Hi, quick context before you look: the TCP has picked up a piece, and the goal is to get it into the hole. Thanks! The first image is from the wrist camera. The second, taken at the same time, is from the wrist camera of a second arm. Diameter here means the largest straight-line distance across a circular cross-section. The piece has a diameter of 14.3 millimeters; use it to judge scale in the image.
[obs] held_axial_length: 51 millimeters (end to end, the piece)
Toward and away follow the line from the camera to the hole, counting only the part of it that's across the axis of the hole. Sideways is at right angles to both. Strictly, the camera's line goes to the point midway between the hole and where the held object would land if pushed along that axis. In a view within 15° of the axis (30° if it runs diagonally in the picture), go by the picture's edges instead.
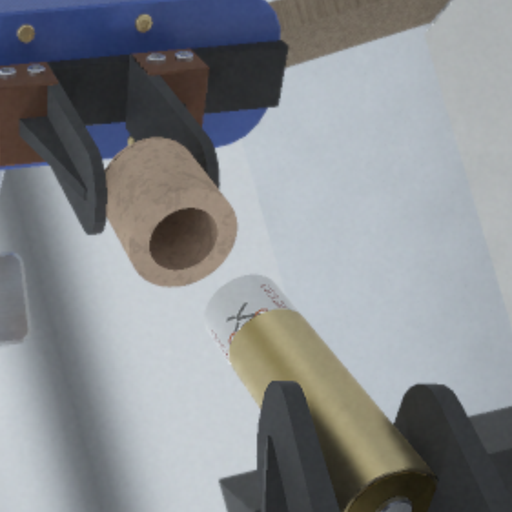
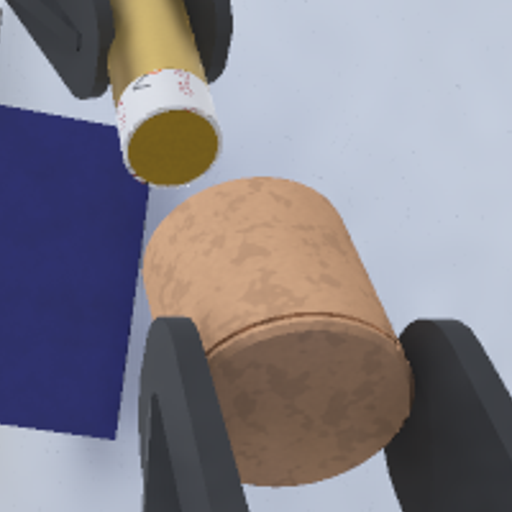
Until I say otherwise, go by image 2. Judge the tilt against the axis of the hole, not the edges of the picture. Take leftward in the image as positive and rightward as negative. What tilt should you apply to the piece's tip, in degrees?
-2.1°
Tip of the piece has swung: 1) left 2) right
1
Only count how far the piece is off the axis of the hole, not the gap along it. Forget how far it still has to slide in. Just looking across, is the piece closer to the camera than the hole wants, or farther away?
farther away
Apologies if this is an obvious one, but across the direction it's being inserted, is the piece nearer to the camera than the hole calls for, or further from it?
further
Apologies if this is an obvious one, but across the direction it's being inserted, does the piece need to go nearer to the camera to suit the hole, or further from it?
nearer
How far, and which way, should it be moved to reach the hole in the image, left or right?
4 mm right
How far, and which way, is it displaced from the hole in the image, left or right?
4 mm left
